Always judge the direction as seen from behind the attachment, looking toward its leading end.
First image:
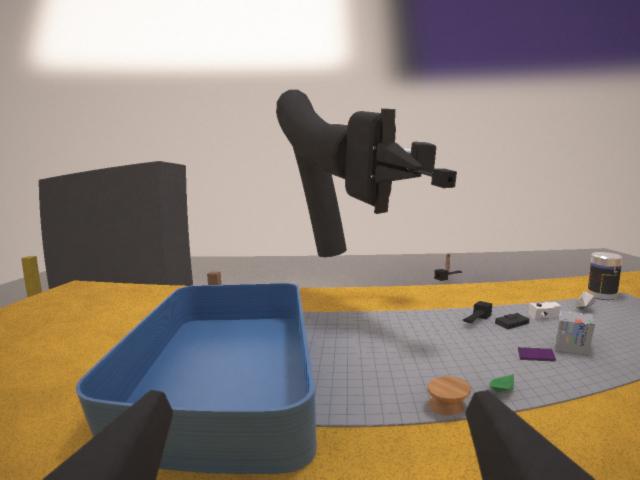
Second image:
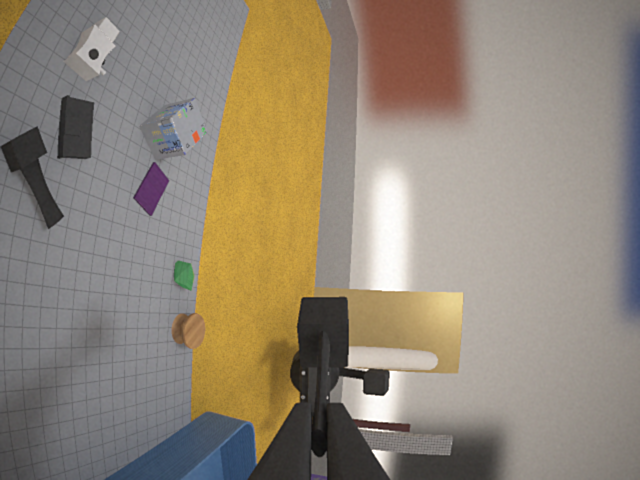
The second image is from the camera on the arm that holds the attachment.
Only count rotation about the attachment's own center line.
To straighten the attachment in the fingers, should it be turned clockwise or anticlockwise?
clockwise
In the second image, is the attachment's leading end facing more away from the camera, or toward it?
away
